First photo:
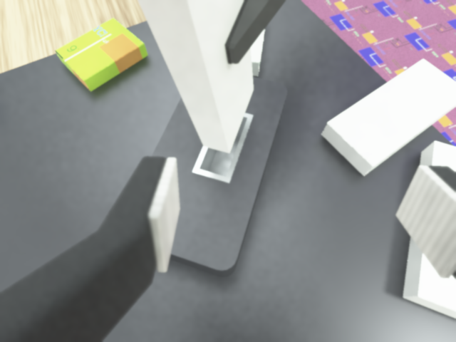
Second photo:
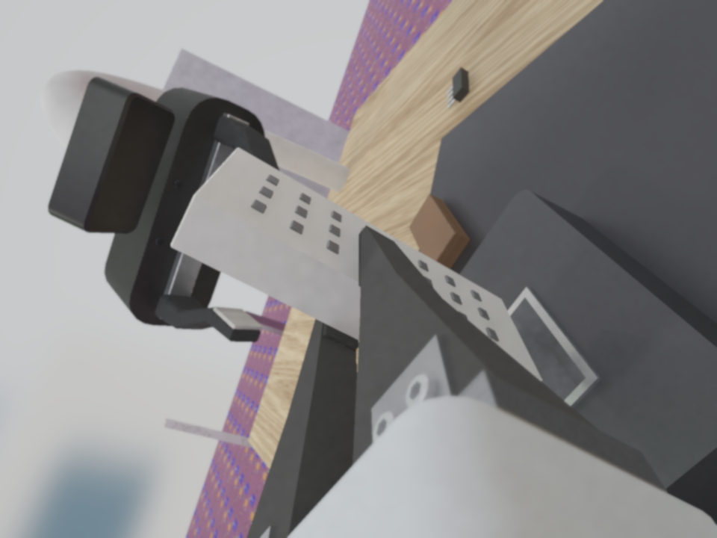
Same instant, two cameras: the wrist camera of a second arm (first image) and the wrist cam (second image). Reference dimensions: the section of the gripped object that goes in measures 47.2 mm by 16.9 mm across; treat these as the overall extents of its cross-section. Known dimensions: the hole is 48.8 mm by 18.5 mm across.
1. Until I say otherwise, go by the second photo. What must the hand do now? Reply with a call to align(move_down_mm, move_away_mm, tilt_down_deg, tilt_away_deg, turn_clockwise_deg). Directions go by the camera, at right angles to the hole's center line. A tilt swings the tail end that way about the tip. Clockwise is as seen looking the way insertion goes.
align(-4.6, 5.9, 7, -4, -2)
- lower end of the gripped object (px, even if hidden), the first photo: (229, 117)
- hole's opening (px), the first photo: (224, 142)
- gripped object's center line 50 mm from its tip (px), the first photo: (217, 61)
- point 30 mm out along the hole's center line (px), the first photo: (223, 115)
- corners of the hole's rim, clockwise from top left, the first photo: (222, 111), (247, 117), (225, 176), (198, 169)
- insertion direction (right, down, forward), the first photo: [0.01, 0.44, 0.90]
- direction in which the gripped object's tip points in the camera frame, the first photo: [0.12, 0.36, 0.93]
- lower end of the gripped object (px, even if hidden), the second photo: (504, 351)
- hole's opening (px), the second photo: (536, 349)
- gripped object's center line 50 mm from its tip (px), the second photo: (390, 289)
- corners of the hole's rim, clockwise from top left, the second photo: (524, 296), (585, 377), (551, 414), (499, 328)
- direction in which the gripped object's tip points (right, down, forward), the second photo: [0.85, 0.46, 0.25]
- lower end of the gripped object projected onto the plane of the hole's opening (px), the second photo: (543, 365)
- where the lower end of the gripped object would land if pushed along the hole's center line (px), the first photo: (229, 133)
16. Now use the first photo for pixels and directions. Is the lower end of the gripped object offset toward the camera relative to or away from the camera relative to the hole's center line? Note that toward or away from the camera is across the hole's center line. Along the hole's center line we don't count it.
away
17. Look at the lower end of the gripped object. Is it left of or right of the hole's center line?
right
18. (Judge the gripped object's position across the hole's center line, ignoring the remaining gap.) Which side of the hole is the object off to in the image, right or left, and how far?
Right, 3.7 mm
